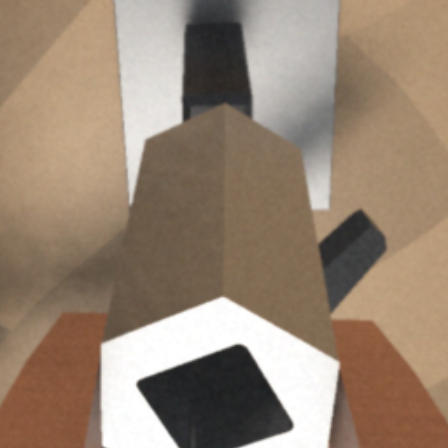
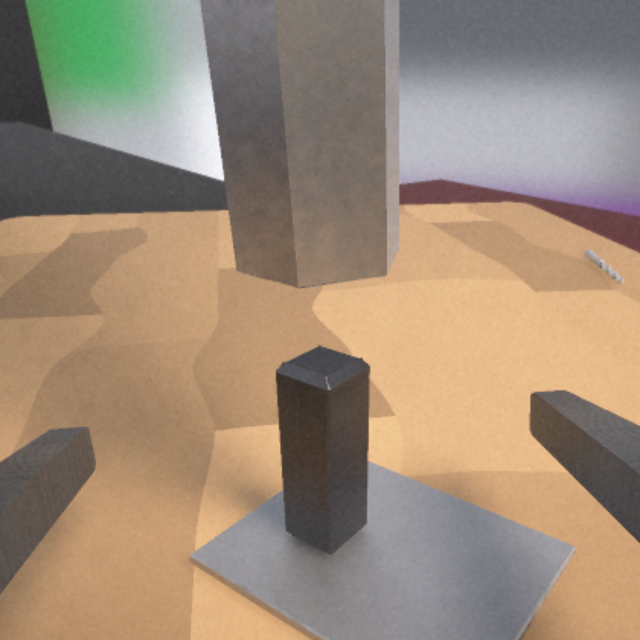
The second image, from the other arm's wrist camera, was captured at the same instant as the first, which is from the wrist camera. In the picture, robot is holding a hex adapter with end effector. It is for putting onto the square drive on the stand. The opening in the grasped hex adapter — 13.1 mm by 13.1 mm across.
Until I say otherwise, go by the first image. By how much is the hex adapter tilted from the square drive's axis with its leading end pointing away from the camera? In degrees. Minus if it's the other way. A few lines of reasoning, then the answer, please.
If it were straight, the hex adapter would be seen about 31° from end-on
It's seen about 30° from end-on
Its back end leans 31 - 30 = 1° toward the camera, so its leading end points away from the camera
Final answer: +1

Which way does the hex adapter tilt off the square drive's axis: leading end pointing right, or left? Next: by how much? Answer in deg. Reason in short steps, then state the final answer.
Leading end at (220, 182)
30 mm back along its center line: (217, 303)
If it were straight, that would be at (226, 308)
The difference has a component of 8.5 px left
At about 8.05 px/mm, that's 8.5 / 8.05 = 1.1 mm
Its back end leans asin(1.1 / 30) = 2° that way, so its leading end points right
Final answer: right, 2°

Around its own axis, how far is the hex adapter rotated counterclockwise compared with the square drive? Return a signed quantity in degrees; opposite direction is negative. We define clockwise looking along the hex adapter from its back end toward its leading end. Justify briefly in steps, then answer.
Across its leading end, its midline runs from (148, 212) to (295, 150)
Matched to the square drive, that would run from (138, 182) to (303, 182)
So it's rolled about 26° counterclockwise
Final answer: +26

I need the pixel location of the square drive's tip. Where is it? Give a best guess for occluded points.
(217, 129)

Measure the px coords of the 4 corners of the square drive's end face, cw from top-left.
(187, 103), (247, 102), (247, 154), (189, 155)

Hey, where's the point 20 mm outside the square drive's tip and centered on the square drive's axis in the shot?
(220, 188)

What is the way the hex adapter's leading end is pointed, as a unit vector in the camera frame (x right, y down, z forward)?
[0.08, -0.40, 0.91]

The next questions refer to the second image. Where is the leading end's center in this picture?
(320, 261)

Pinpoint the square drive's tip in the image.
(322, 360)

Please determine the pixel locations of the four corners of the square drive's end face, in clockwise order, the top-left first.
(281, 362), (319, 344), (363, 358), (327, 378)

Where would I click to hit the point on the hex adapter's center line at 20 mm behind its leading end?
(312, 128)

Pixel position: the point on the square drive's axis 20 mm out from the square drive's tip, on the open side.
(320, 248)

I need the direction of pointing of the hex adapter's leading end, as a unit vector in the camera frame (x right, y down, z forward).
[0.03, 0.86, 0.50]

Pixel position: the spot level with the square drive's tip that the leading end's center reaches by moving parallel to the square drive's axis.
(323, 360)

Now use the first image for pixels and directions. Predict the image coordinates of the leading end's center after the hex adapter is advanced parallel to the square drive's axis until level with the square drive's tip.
(217, 129)
